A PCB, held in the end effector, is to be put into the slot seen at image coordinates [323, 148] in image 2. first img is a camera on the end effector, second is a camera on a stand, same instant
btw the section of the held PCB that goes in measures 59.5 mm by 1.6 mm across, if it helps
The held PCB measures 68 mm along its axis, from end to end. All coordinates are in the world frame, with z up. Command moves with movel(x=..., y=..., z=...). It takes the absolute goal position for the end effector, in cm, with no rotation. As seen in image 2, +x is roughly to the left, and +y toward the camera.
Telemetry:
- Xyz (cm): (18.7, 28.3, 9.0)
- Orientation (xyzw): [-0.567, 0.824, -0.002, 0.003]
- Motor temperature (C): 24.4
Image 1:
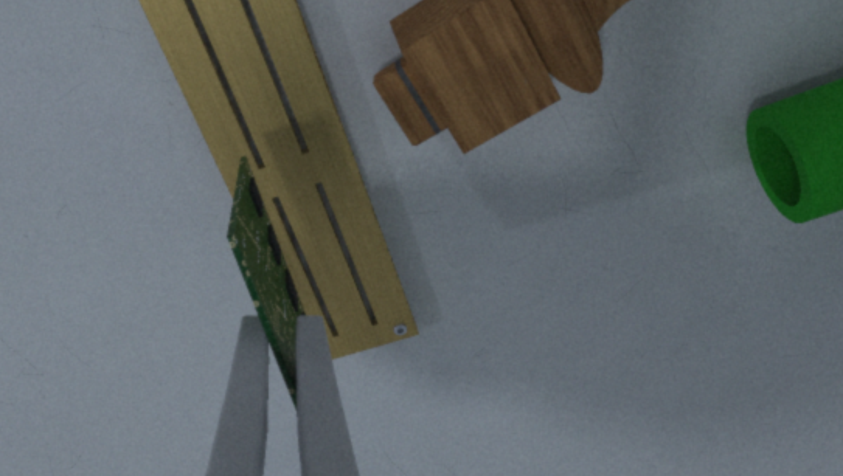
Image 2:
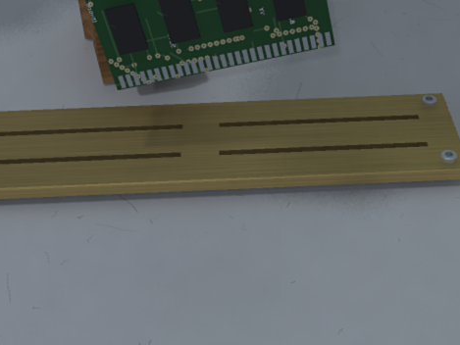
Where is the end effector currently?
(18.7, 28.3, 9.0)
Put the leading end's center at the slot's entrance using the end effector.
movel(x=16.0, y=28.3, z=6.3)
